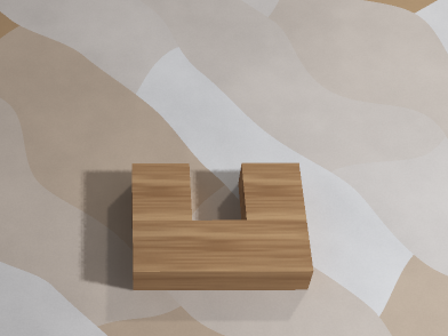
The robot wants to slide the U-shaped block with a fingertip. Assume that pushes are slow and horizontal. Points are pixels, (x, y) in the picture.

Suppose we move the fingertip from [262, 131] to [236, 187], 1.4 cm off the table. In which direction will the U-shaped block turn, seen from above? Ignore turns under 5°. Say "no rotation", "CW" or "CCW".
no rotation
